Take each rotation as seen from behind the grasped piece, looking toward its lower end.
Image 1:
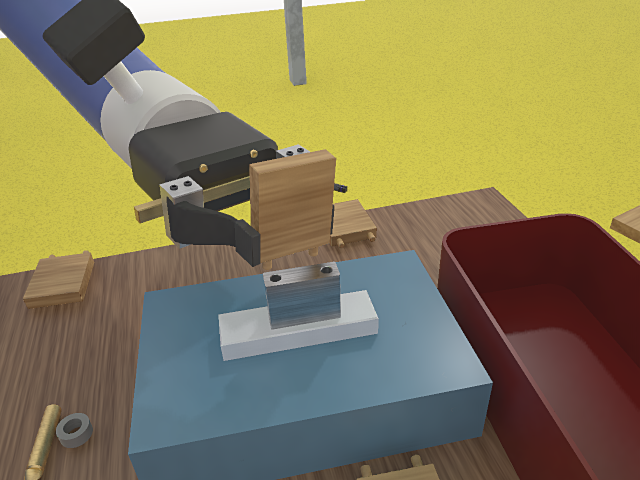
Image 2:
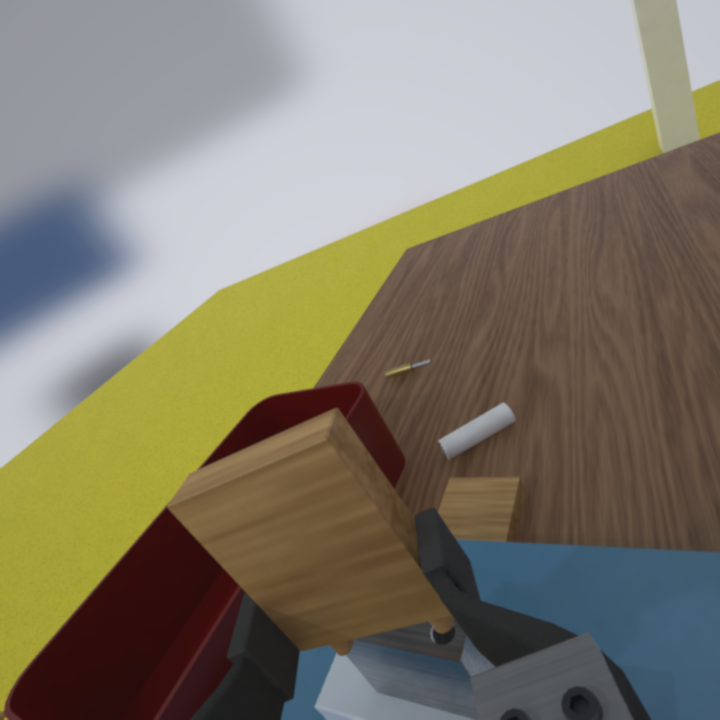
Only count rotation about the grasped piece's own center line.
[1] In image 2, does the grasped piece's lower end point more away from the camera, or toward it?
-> Away
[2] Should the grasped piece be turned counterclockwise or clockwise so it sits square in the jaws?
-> Counterclockwise
